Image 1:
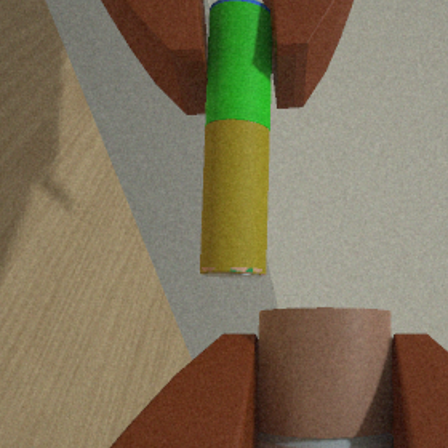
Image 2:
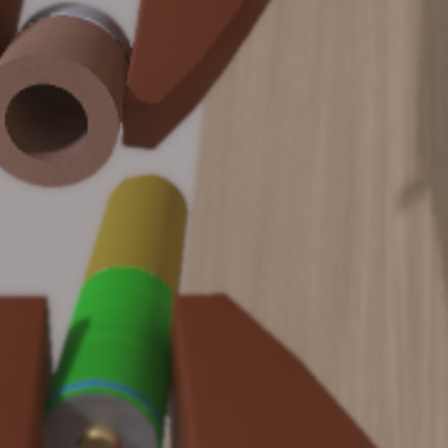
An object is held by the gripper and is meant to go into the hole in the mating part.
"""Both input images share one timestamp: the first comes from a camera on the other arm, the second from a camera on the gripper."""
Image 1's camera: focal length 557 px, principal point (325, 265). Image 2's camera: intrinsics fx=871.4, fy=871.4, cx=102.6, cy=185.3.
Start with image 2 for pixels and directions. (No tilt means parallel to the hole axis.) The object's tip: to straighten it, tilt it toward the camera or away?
Toward, by 4°.
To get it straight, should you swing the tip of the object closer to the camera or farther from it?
closer
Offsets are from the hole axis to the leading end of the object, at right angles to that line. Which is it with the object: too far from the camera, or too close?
Too far from the camera, 4.8 mm.
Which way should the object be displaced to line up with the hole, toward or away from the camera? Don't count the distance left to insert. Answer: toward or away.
toward
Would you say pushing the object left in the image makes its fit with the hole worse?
No
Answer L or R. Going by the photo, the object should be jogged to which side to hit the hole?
L
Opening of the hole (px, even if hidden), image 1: (325, 312)
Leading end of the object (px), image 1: (233, 276)
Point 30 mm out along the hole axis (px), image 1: (325, 117)
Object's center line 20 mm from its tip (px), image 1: (237, 153)
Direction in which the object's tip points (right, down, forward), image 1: [-0.02, 1.00, -0.08]
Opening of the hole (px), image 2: (46, 123)
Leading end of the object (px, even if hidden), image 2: (147, 209)
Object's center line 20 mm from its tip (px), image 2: (130, 290)
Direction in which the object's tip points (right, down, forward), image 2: [0.13, -0.41, 0.90]
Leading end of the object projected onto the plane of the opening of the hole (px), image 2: (151, 186)
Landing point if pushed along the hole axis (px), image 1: (232, 315)
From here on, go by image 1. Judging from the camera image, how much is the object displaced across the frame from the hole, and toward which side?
14.1 mm toward the left
